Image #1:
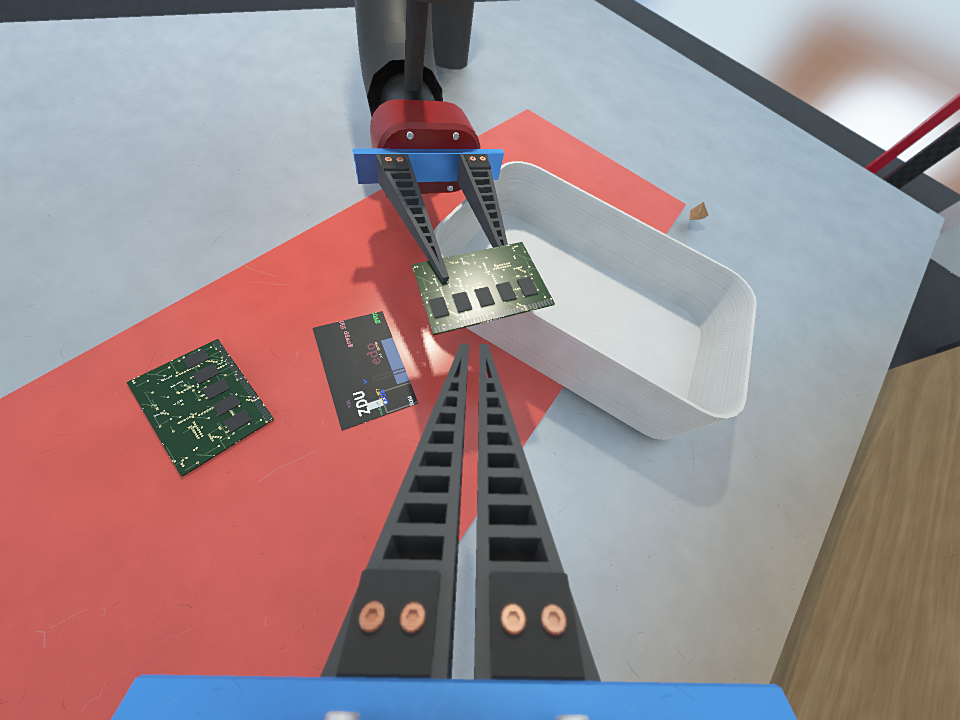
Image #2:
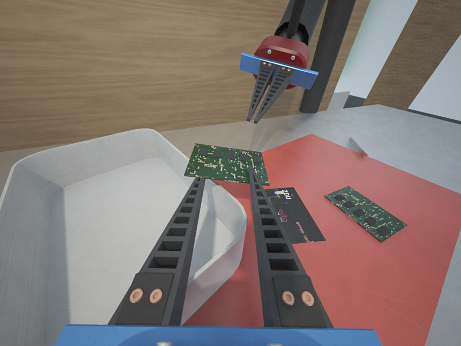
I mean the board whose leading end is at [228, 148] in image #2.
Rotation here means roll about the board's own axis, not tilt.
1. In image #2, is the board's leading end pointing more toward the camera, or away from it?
Away
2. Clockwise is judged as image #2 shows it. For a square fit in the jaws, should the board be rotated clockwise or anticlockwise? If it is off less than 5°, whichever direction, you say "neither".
Anticlockwise
